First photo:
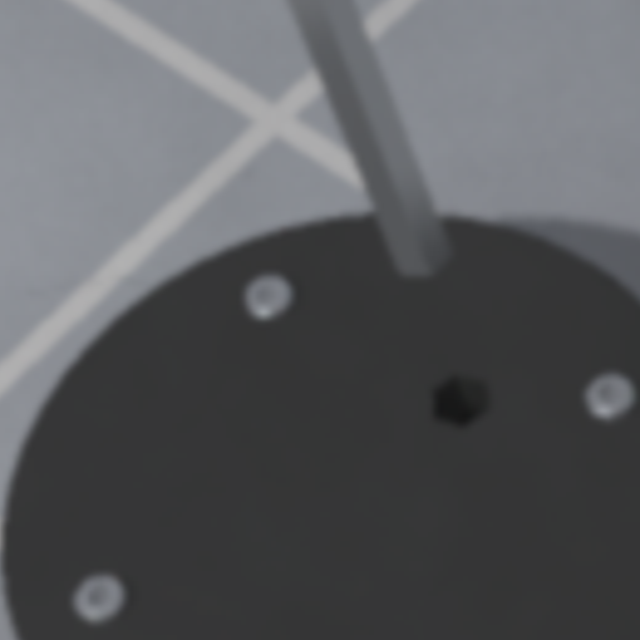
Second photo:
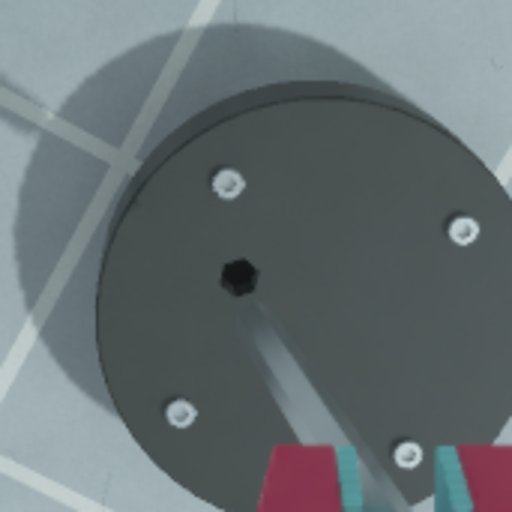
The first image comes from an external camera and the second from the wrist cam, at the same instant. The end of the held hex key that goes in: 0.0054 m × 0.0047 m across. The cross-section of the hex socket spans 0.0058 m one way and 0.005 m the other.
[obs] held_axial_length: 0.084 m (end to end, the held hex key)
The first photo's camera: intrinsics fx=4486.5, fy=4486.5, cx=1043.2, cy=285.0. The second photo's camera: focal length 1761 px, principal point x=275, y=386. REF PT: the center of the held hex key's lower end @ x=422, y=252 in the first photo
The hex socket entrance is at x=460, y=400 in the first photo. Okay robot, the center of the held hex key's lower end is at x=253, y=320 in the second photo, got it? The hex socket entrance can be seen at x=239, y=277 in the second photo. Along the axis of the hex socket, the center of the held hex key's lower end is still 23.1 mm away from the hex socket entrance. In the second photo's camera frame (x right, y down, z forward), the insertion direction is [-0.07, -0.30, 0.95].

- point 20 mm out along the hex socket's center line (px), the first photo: x=426, y=267
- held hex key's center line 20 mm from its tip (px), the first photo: x=373, y=131
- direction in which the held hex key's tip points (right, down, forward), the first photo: [0.07, 0.47, 0.88]
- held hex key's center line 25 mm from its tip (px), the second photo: x=292, y=381
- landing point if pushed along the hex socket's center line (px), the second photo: x=244, y=275
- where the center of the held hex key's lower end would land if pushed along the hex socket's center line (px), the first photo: x=462, y=406
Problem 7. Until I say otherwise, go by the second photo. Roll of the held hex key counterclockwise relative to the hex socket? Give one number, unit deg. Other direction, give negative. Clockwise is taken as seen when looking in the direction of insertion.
+12
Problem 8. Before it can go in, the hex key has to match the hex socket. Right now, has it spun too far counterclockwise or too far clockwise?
counterclockwise
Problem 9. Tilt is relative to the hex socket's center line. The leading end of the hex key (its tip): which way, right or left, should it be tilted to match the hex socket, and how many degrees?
Right, 7°
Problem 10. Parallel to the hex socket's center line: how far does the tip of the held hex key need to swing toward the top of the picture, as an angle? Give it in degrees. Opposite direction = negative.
-1
